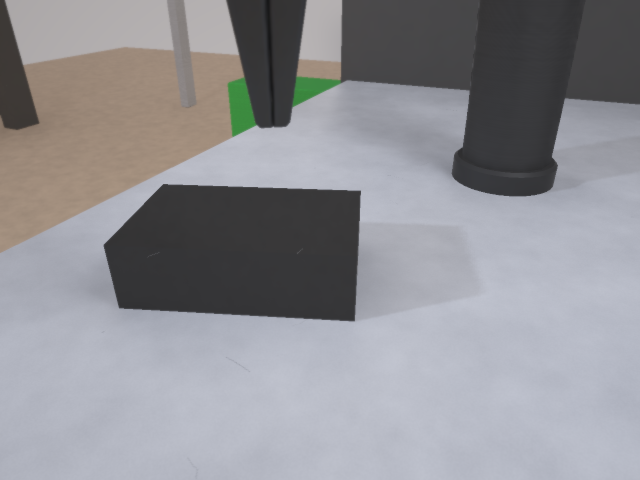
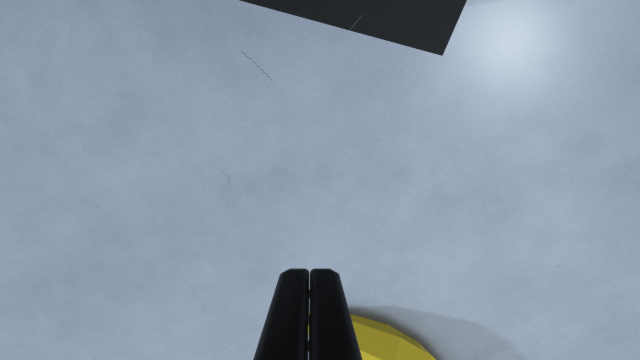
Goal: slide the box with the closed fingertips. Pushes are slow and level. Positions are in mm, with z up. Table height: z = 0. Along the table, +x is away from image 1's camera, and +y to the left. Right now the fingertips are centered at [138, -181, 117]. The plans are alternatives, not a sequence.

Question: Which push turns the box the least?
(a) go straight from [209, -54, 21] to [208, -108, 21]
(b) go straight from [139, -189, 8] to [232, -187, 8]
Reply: (a)

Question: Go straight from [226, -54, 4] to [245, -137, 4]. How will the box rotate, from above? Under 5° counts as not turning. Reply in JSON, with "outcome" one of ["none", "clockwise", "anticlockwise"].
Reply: {"outcome": "clockwise"}

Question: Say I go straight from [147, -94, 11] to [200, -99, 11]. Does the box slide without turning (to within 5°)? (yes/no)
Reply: no

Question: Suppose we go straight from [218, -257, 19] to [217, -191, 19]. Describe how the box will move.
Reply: It slides along with almost no turn.

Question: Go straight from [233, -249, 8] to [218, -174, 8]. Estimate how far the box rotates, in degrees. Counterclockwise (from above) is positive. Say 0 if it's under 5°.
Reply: 0
